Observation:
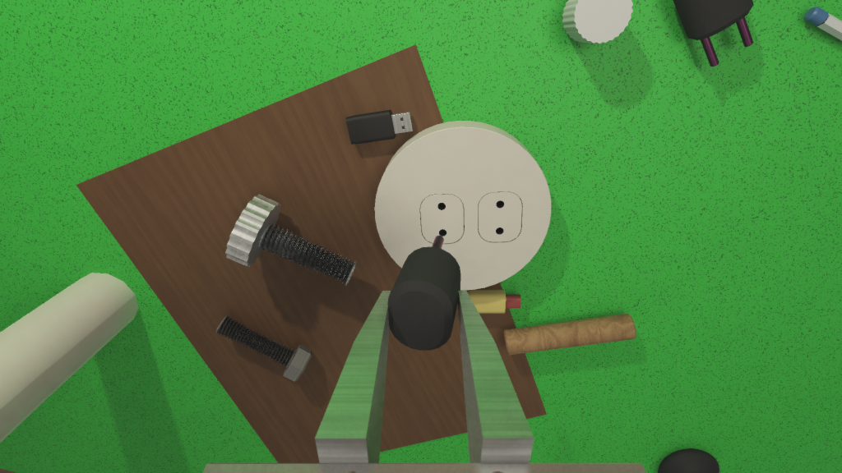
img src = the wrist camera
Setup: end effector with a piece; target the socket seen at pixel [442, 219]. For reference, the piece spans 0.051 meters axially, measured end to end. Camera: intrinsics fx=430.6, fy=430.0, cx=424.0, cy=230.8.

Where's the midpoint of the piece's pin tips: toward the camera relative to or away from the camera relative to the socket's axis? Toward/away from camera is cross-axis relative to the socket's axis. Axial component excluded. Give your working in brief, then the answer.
Tip at (439, 256), socket at (442, 219)
Gap along the axis ≈ 80.6 mm
Pushed straight in, it lands at (441, 199)
Its miss has a component of 20.6 px toward the camera
Scale that way ≈ 1.42 px/mm
Offset = 20.6 / 1.42 = 14.5 mm
So: toward
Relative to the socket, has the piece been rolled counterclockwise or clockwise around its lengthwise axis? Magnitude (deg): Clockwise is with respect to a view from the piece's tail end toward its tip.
clockwise, 3°
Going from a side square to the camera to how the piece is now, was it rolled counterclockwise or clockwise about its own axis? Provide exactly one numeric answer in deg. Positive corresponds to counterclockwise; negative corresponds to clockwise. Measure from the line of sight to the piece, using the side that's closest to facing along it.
15
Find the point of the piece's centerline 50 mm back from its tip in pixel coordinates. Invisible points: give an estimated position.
(419, 319)
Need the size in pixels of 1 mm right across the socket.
1.5
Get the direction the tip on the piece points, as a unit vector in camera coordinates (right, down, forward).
[0.18, -0.42, 0.89]
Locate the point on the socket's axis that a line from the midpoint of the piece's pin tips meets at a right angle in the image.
(440, 283)
